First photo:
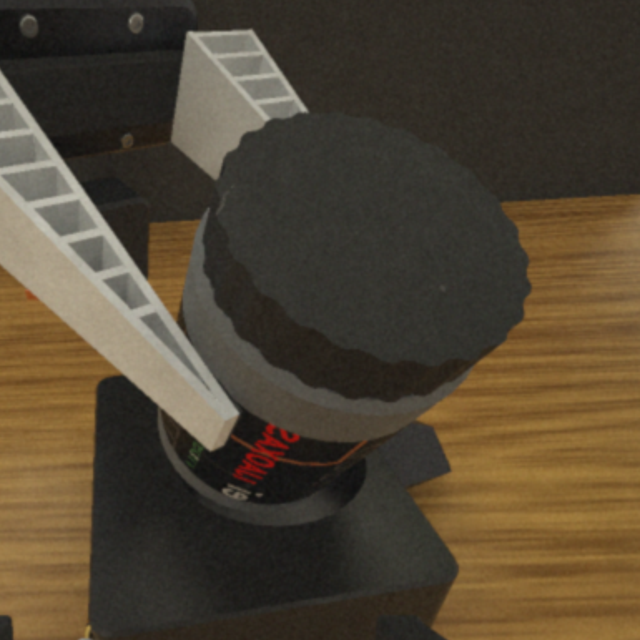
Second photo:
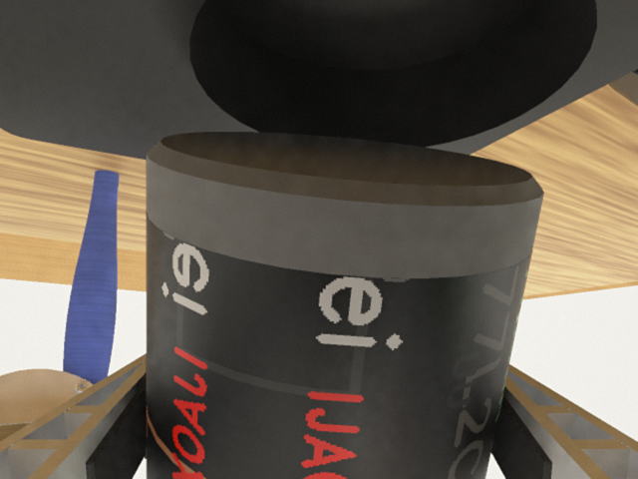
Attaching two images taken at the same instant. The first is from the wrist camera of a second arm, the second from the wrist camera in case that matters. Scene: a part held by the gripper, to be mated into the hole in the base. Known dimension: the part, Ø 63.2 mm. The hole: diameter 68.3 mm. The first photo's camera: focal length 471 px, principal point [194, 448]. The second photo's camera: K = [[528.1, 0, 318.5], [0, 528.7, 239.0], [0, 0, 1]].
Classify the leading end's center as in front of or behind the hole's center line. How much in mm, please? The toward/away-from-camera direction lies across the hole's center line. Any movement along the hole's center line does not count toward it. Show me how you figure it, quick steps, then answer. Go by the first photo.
The first photo: leading end at [249, 423], hole at [268, 454]
The second photo: leading end at [344, 151], hole at [384, 74]
Let g be the gap along the axis, d the offset away from the first photo's camera, and s the offset to the right in the first photo
s ≈ -7.2 mm
In the first photo it looks 10.2 mm out along the axis: 0.76 g + 0.64 d + 0.02 s = 10.2
In the second photo it looks 11.9 mm out along the axis: 0.85 g - 0.33 d + 0.41 s = 11.9
Solving: g = 16.3 mm, d = -3.1 mm
=> in front, 3.1 mm
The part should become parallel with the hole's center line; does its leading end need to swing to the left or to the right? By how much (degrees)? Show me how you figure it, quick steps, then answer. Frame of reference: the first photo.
Leading end at [249, 423]
50 mm back along its center line: [306, 335]
If it were straight, that would be at [252, 276]
The difference has a component of 54.4 px to the right
At about 3.92 px/mm, that's 54.4 / 3.92 = 13.9 mm
Its back end leans asin(13.9 / 50) = 16° that way, so its leading end points to the left
=> right, 16°
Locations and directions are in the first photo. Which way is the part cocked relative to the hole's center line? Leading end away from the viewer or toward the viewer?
away
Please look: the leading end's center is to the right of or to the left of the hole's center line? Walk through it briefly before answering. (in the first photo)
Leading end at [249, 423], hole at [268, 454]
Gap along the axis ≈ 16.2 mm
Pushed straight in, it lands at [248, 459]
Its miss has a component of 19.9 px to the left
Scale that way ≈ 2.78 px/mm
Offset = 19.9 / 2.78 = 7.2 mm
=> left
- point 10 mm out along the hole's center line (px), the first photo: [270, 433]
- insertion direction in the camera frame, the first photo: [0.06, 0.77, 0.63]
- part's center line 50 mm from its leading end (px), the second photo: [318, 412]
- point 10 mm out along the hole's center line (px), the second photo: [386, 125]
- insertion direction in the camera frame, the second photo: [0.00, -0.97, 0.25]
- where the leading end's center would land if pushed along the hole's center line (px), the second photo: [343, 65]
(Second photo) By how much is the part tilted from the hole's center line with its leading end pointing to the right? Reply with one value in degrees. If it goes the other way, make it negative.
+8
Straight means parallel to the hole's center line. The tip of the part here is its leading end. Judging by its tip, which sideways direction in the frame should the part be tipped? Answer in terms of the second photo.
Left
